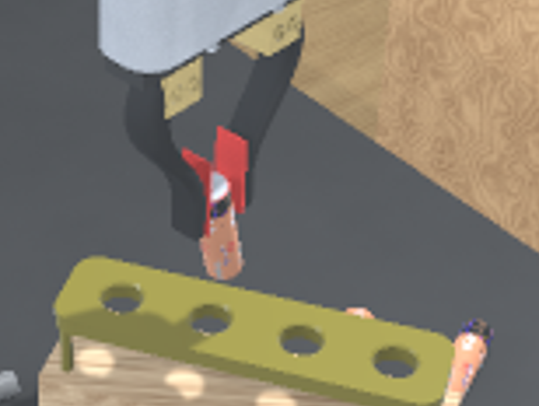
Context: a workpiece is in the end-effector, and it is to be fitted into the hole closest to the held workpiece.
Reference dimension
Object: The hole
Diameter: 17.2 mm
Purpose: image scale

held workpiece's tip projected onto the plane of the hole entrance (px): (221,319)
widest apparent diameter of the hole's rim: 43 px
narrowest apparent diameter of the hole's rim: 29 px
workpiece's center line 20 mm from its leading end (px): (218,234)
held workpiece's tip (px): (224,264)

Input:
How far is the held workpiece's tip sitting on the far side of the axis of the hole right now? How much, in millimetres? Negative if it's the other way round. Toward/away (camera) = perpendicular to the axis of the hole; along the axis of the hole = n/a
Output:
-1

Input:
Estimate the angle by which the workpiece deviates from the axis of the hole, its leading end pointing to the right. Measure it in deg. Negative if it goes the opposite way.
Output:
8
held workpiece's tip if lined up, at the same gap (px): (212,262)

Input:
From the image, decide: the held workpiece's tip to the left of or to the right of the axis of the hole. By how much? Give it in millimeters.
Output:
5 mm right

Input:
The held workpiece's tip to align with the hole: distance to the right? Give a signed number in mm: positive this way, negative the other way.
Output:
-5

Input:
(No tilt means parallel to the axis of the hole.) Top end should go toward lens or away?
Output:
away
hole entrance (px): (210,317)
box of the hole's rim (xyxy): [188, 302, 231, 331]
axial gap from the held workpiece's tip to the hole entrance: 28 mm
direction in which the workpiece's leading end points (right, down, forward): [0.16, 0.63, 0.76]
